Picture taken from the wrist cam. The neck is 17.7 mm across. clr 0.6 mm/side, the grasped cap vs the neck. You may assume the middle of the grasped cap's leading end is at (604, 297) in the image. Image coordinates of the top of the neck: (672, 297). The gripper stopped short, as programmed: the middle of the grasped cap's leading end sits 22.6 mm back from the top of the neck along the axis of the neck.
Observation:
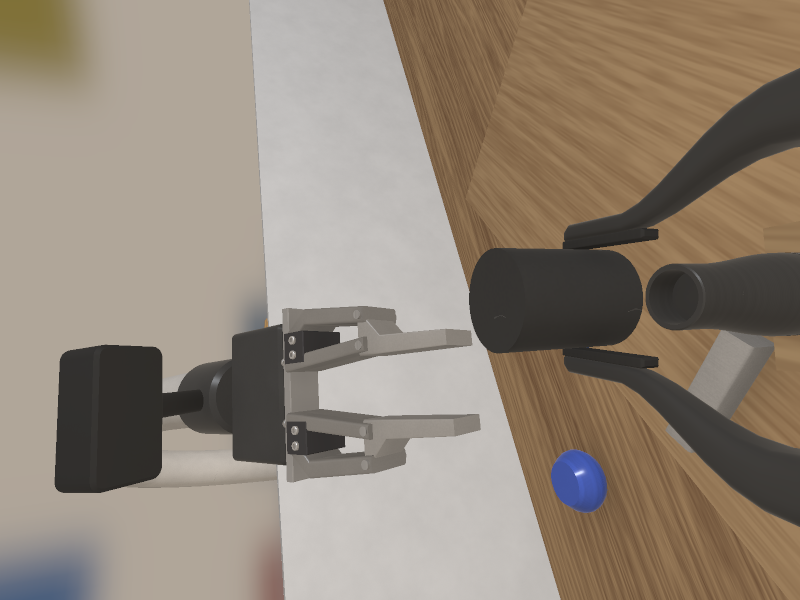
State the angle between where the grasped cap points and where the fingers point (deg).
90

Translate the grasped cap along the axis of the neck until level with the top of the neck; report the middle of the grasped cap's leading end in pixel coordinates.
(672, 296)

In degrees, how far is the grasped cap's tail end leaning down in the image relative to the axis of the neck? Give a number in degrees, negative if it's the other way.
0
